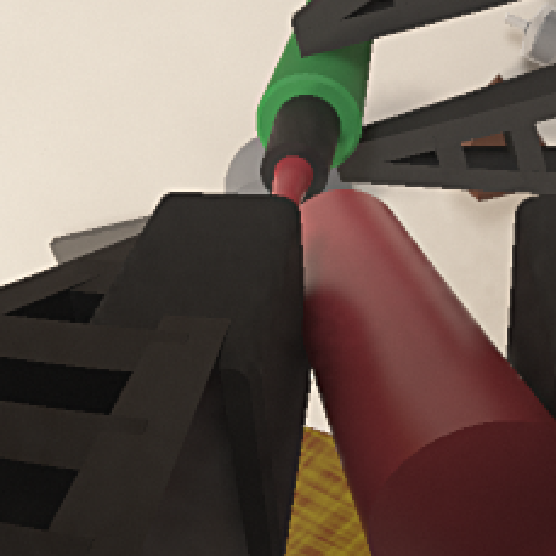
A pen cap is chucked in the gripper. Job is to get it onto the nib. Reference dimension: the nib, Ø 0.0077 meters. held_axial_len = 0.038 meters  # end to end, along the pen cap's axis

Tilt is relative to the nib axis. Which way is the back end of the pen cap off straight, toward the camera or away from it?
Toward the camera, by 12.4°.

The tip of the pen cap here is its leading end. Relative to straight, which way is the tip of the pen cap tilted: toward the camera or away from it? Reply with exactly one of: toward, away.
away

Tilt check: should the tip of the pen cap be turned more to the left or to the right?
right

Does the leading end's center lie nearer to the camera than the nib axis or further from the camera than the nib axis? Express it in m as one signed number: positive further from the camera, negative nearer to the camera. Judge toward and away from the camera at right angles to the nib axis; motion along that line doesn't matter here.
-0.0016

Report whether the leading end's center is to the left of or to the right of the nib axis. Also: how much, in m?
0.0057 m right

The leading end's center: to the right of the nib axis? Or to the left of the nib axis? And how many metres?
0.0057 m right

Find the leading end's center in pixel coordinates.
(341, 248)

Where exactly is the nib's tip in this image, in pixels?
(282, 213)

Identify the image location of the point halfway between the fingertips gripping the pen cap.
(407, 302)

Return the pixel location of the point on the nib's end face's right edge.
(294, 215)

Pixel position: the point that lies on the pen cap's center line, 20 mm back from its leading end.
(395, 353)

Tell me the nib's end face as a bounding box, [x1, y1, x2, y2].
[270, 201, 295, 224]

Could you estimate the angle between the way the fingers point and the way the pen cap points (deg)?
16.6

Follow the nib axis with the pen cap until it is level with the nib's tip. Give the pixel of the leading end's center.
(346, 211)

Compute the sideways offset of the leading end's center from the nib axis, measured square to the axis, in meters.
0.0059
